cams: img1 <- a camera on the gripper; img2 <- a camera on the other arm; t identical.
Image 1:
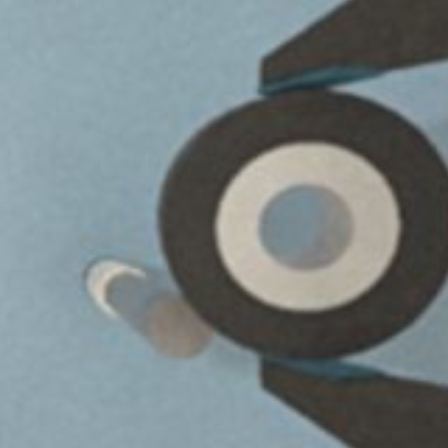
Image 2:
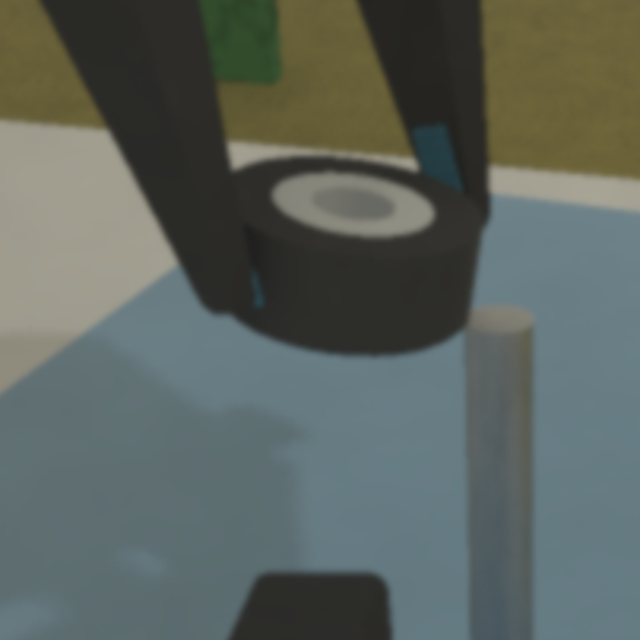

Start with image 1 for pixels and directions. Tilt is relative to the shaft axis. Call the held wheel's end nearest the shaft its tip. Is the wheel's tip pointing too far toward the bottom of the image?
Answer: No
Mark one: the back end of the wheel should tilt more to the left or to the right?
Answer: right
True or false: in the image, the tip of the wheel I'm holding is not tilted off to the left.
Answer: True
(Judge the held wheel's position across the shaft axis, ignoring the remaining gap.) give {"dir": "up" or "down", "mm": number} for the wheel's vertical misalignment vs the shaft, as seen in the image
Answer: {"dir": "up", "mm": 15.4}
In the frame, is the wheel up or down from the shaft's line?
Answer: It's up from the line in the frame.
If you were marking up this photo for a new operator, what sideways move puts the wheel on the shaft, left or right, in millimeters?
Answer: Left, 12.5 mm
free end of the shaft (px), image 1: [180, 327]
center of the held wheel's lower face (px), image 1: [281, 217]
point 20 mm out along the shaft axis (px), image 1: [216, 350]
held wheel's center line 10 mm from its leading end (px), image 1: [298, 224]
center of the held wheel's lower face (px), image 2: [342, 301]
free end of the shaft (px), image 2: [499, 318]
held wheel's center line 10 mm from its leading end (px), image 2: [351, 229]
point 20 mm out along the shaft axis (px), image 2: [498, 173]
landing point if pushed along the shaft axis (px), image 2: [344, 325]
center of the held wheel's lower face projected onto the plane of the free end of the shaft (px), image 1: [273, 217]
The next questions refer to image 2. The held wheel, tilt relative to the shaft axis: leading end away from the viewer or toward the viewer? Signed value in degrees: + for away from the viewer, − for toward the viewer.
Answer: 1
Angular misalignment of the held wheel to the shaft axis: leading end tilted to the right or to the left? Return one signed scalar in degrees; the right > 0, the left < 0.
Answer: -9
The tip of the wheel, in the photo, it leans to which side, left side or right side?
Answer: left
